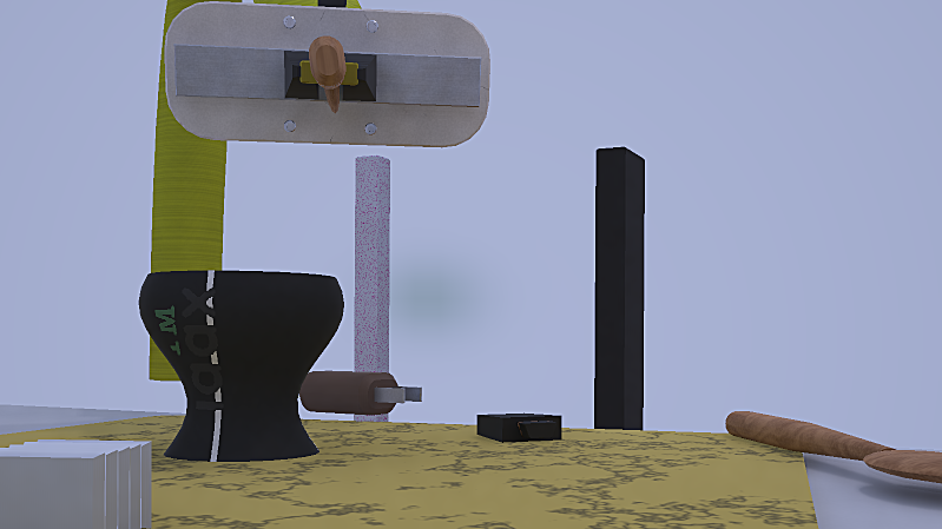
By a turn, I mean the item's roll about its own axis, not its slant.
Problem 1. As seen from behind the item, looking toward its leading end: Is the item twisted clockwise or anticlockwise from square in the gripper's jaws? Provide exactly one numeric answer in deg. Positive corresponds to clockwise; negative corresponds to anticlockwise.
8

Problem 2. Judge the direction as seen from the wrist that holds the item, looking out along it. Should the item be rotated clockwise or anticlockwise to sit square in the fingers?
Anticlockwise

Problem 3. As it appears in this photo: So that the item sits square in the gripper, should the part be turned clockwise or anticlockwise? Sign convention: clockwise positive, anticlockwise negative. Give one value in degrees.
8
